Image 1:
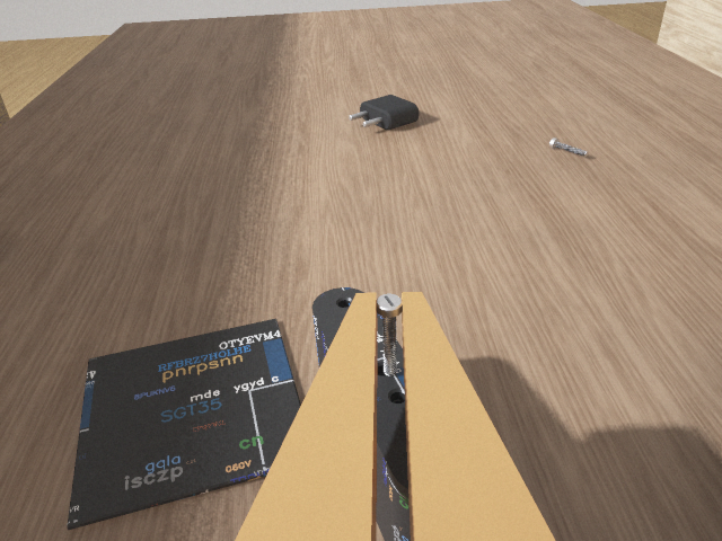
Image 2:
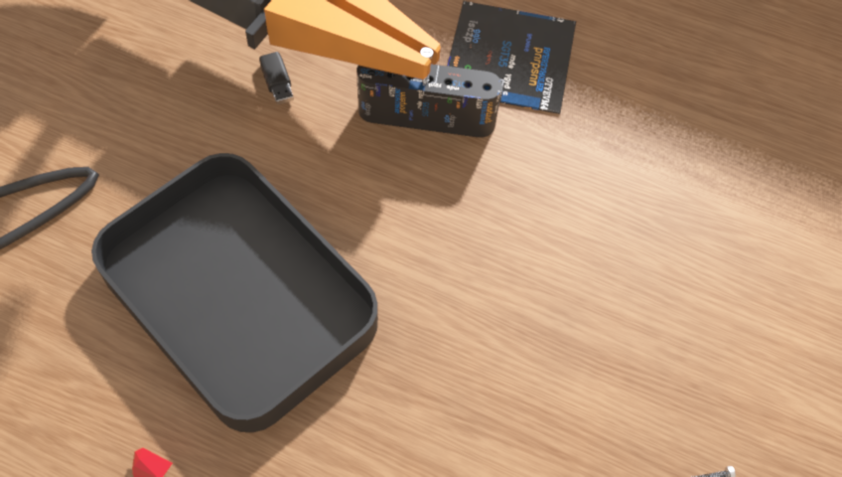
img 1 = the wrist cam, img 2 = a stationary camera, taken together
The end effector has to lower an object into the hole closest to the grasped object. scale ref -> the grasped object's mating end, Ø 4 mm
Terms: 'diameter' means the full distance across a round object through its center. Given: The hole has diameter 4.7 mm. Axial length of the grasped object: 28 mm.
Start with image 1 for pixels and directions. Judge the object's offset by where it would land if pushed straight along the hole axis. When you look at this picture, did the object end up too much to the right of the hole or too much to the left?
right

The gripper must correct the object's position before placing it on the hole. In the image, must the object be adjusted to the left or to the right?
To the left

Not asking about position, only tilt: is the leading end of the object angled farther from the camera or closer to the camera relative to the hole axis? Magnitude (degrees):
0°

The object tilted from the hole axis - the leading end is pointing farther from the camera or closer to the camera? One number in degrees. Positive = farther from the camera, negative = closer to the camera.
0
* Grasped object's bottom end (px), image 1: (390, 372)
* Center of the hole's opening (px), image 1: (382, 368)
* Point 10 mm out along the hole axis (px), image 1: (382, 344)
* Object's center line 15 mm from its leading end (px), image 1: (389, 335)
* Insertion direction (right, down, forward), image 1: [0.04, 0.82, 0.57]
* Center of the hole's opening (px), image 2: (429, 79)
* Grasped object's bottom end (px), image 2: (425, 80)
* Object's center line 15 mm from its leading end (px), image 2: (426, 65)
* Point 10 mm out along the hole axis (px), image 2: (429, 69)
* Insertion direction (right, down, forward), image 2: [-0.03, 0.48, 0.88]
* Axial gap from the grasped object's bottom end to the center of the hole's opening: 0.1 mm
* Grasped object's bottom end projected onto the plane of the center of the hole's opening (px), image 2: (425, 80)
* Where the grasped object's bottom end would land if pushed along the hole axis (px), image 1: (390, 372)
